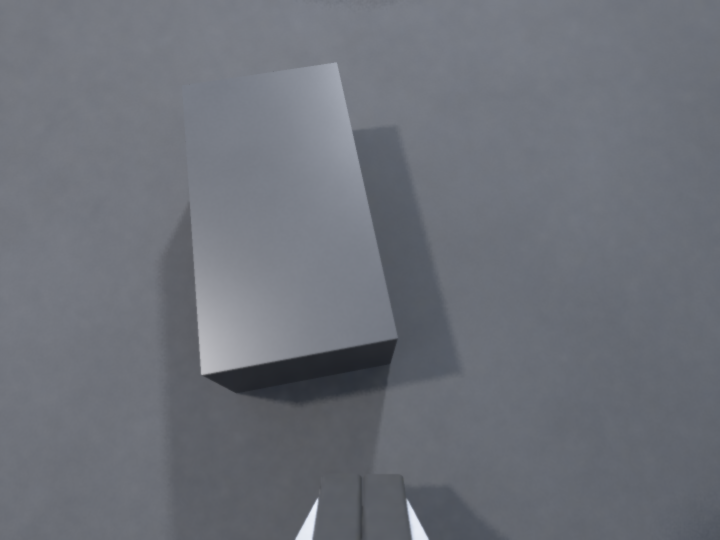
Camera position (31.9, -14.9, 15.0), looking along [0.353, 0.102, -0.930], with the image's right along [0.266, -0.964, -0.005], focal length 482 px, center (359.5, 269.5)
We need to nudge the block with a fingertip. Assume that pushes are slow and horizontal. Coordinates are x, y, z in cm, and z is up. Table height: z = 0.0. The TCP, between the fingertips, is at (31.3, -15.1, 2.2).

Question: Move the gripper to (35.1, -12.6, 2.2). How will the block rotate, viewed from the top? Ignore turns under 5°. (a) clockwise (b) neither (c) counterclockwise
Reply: b

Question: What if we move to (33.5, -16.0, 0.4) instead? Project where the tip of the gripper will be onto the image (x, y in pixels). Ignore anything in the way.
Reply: (412, 416)
